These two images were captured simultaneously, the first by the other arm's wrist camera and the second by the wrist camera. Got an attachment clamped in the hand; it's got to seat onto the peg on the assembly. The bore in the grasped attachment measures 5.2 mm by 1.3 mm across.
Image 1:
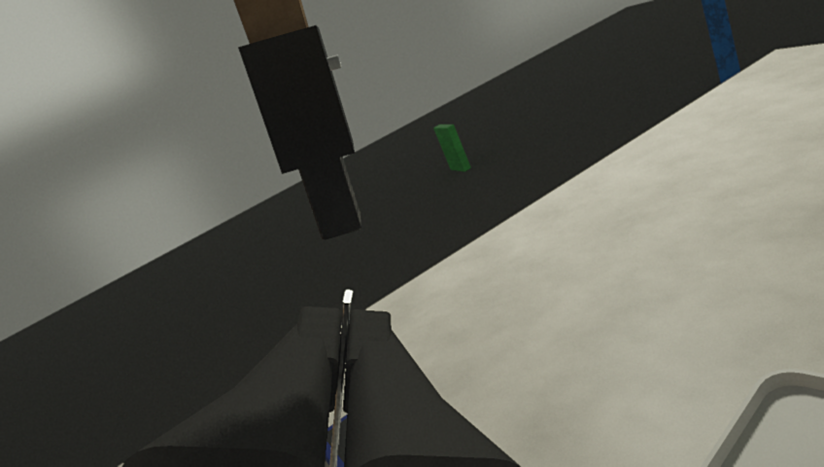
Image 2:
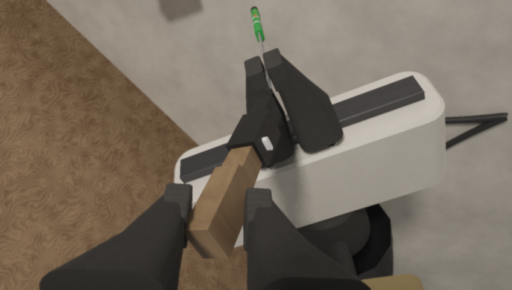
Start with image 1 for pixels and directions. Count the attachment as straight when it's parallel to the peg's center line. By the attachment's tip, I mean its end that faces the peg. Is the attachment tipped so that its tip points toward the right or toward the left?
Its tip points toward the right.

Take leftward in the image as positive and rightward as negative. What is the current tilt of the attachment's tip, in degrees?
-22°

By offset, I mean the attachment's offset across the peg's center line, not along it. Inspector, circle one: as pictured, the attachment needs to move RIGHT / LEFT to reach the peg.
Right

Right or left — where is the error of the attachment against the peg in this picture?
Left

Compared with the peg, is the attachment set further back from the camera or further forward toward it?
Further forward
